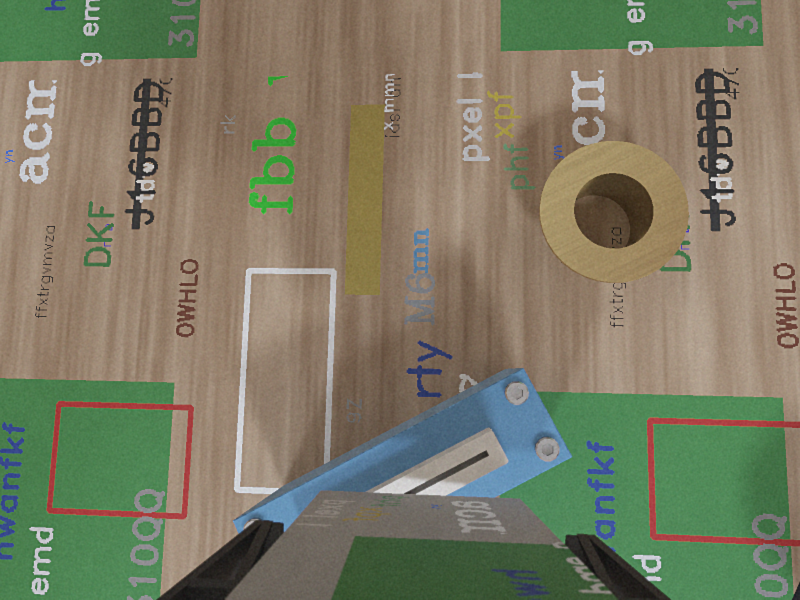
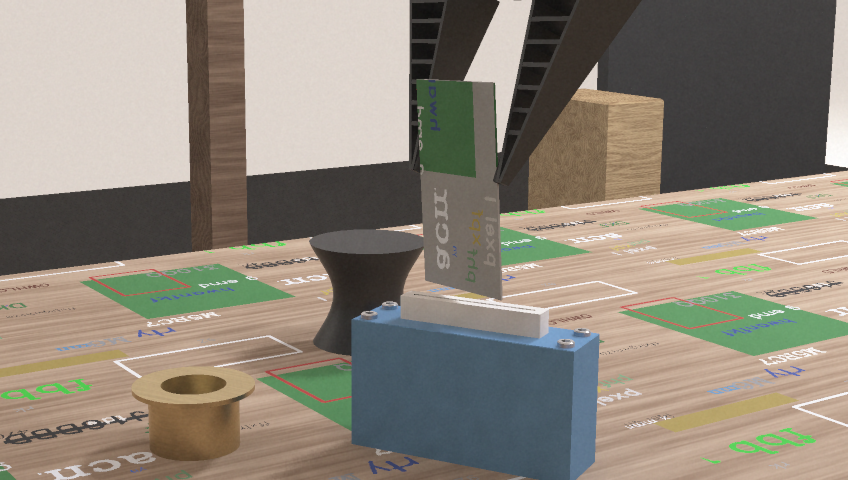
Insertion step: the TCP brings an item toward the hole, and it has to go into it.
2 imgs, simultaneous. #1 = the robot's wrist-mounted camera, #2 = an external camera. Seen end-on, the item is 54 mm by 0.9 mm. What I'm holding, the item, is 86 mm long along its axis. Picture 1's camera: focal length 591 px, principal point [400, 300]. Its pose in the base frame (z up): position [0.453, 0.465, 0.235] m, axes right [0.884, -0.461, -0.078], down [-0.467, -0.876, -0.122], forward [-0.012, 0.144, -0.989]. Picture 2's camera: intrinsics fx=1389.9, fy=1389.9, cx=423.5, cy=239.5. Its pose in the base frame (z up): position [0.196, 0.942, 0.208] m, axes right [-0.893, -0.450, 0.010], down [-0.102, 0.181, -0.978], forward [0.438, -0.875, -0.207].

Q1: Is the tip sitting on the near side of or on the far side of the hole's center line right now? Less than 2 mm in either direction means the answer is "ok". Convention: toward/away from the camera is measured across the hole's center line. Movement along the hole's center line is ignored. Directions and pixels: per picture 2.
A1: Far side
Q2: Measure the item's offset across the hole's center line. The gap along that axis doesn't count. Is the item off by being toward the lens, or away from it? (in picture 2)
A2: Away from the lens, 3.4 mm.
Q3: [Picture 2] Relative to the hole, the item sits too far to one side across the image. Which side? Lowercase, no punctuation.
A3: left
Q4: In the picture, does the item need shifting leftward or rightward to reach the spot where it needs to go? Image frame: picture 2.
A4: It needs shifting rightward.
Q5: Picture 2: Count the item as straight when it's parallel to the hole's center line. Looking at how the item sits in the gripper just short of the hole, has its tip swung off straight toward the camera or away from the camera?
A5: Its tip has swung 1.8° toward the camera.
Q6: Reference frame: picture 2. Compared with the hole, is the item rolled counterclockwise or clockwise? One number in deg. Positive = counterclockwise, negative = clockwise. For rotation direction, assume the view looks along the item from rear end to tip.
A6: -29.6
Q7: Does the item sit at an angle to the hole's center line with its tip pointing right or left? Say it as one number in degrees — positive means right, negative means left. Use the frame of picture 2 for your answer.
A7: 3.2
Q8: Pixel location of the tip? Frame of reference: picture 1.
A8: [419, 495]
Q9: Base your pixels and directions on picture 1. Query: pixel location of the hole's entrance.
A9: [400, 498]
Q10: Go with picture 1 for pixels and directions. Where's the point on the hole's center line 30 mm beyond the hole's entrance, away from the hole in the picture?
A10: [390, 526]
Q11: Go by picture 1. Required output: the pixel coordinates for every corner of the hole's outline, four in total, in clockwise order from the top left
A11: [314, 539], [484, 451], [487, 456], [317, 545]
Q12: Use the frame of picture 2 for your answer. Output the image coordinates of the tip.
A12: [462, 290]
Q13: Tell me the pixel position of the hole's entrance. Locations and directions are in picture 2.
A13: [473, 302]
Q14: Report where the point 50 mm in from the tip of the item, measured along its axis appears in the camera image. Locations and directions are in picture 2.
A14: [457, 169]
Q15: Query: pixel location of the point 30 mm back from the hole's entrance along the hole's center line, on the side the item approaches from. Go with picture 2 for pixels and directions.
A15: [474, 230]
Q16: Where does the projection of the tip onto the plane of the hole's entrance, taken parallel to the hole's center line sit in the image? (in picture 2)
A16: [462, 299]
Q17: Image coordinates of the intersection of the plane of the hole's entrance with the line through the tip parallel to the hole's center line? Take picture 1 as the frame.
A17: [420, 492]
